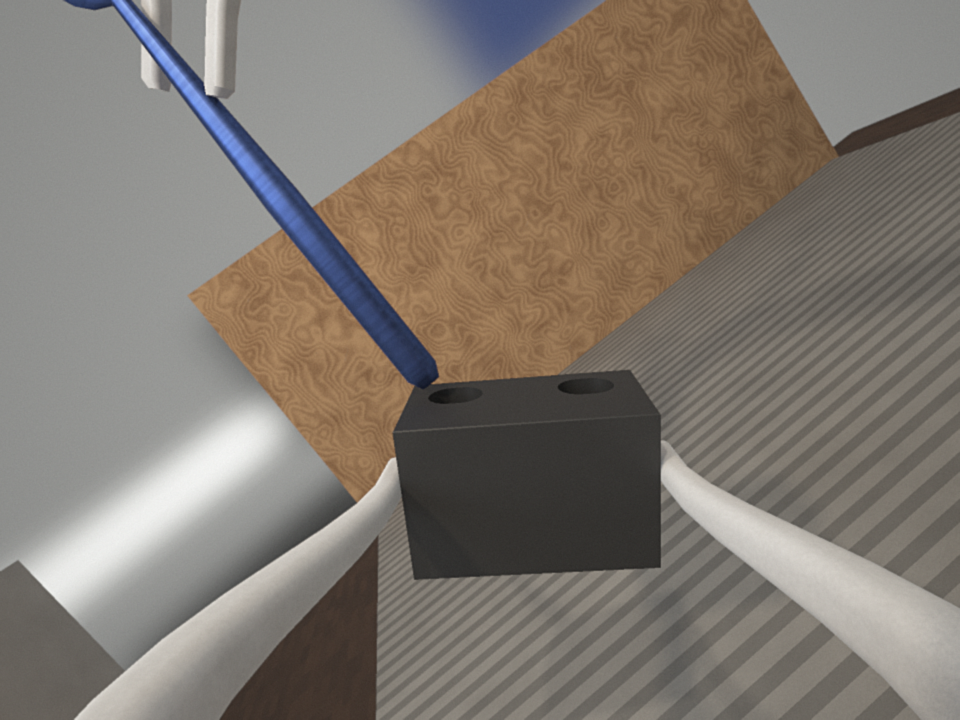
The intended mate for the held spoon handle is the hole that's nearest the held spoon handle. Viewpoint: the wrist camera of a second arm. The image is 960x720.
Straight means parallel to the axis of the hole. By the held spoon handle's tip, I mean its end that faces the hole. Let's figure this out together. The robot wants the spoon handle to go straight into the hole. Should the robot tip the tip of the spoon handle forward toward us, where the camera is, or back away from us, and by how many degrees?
Back away from us, 10.8 degrees.
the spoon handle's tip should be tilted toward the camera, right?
no
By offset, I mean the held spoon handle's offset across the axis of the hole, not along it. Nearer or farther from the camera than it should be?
farther
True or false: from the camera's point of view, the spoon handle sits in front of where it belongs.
False
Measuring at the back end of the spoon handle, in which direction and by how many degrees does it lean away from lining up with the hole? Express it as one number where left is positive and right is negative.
+32.0°
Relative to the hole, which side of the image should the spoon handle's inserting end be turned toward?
Left
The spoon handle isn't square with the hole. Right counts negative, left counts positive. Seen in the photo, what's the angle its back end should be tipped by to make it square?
-32.0°
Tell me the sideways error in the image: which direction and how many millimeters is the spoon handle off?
Left, 6.1 mm
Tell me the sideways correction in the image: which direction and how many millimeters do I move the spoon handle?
Right, 6.1 mm
